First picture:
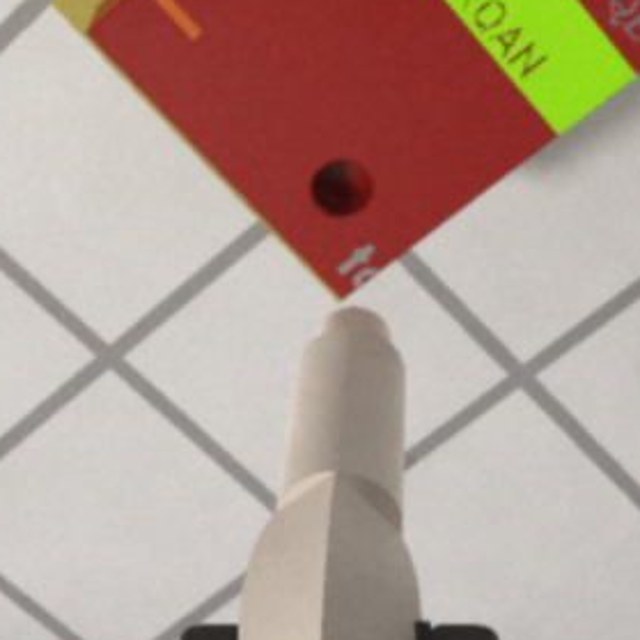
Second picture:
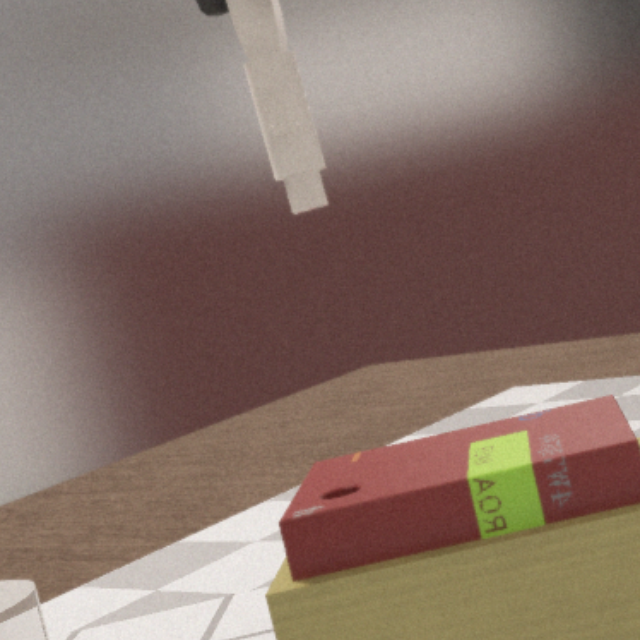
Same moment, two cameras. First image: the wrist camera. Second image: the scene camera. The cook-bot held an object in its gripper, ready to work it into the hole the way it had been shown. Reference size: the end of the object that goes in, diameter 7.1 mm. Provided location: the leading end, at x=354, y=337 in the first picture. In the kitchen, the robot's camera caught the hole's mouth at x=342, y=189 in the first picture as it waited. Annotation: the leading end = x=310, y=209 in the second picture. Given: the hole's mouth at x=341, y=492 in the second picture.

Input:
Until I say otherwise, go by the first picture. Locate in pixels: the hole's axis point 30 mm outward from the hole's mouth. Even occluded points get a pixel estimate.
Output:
x=342, y=298
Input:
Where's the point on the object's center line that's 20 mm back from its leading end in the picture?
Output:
x=344, y=454
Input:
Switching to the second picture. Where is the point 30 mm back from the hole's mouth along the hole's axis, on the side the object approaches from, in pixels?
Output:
x=304, y=341
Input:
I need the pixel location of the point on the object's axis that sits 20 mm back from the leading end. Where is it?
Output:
x=282, y=109
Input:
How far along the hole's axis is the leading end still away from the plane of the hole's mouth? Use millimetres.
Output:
54.3 mm
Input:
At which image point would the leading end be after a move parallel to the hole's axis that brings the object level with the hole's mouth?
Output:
x=375, y=477
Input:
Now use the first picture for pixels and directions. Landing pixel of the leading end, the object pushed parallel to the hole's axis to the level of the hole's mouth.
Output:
x=350, y=127
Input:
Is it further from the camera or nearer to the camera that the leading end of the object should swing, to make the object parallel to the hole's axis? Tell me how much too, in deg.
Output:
0.2° further
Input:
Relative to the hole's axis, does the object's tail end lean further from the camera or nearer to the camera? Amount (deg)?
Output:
0.2° further
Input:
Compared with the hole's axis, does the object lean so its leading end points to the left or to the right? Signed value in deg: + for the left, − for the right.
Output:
-2.7
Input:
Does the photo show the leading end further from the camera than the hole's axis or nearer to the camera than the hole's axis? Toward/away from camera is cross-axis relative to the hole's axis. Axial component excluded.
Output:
Nearer
